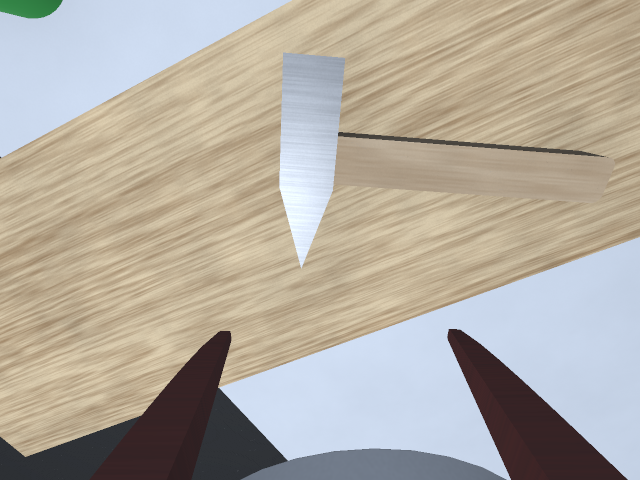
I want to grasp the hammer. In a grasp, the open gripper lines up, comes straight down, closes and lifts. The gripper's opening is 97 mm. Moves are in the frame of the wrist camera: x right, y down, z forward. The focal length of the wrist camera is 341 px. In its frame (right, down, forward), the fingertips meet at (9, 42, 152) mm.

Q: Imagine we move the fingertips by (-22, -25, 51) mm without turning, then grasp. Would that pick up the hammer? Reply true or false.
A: false
